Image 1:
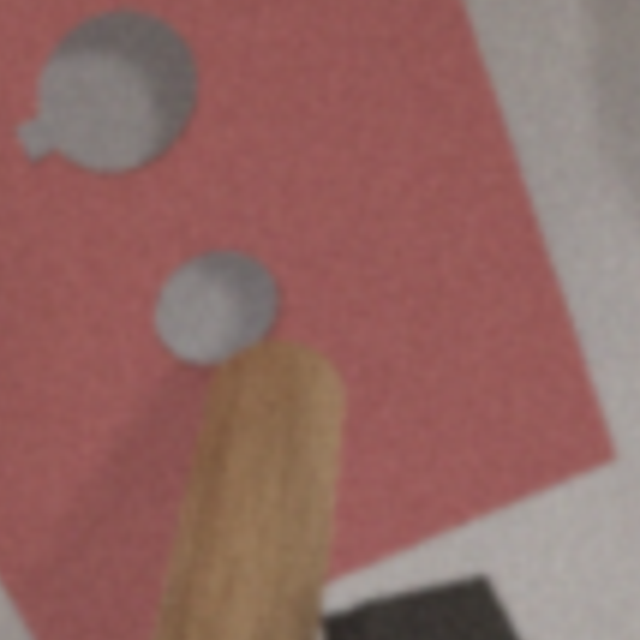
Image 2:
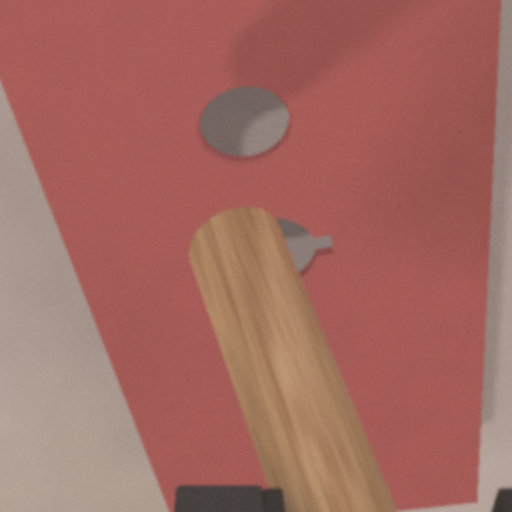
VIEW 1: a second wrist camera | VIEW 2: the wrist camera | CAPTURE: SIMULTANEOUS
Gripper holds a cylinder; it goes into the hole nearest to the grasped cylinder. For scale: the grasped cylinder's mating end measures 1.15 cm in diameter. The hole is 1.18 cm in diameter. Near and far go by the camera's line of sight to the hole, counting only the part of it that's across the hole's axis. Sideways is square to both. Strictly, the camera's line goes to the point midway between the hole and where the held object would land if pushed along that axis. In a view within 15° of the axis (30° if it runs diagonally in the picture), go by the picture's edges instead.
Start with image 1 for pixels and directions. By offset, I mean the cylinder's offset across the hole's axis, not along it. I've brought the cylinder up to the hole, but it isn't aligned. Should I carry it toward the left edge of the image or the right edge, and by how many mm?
The left edge, 1.9 mm
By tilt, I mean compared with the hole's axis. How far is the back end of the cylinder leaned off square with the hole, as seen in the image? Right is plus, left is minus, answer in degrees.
-13°
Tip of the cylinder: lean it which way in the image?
Left
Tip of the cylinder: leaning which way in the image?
Right
